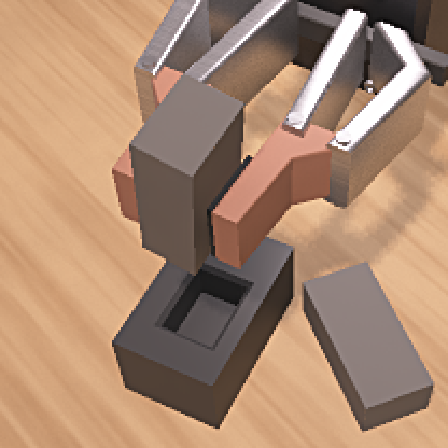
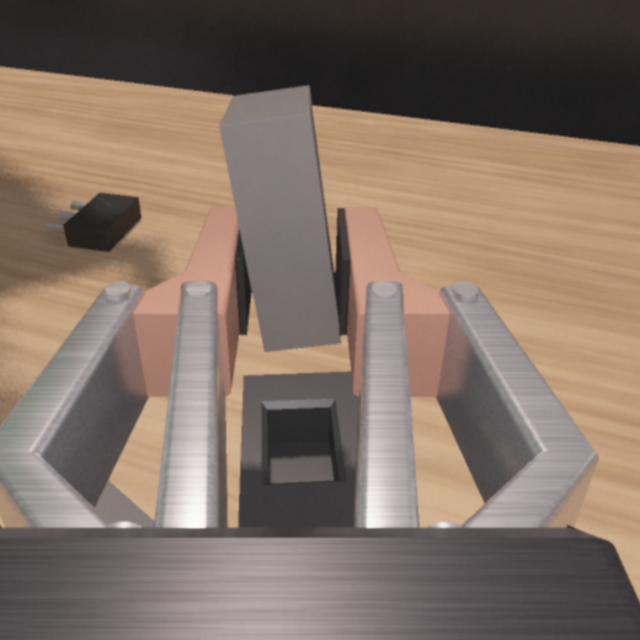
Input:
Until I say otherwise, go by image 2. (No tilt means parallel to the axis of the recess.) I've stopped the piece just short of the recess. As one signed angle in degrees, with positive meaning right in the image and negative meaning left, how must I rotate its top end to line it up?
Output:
8°
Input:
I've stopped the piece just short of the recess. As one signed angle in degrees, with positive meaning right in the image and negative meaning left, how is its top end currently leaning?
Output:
-8°
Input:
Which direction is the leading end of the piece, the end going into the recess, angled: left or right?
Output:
right
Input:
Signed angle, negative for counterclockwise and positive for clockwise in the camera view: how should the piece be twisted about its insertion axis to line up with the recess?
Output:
-3°
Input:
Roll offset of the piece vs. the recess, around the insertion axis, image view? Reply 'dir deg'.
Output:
cw 3
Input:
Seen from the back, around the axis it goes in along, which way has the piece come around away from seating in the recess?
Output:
Clockwise
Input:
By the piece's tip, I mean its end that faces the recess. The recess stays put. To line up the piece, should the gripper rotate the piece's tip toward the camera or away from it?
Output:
Rotate the tip 6° away from the camera.
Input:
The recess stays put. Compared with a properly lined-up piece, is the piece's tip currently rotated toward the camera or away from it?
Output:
The tip is rotated 6° toward the camera.
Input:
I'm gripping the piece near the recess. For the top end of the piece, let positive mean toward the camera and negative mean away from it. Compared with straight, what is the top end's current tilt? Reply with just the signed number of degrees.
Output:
-6
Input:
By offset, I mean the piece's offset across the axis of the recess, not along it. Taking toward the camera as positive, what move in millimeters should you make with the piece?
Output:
1.1 mm
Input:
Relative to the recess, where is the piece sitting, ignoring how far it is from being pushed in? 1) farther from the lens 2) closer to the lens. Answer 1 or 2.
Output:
1
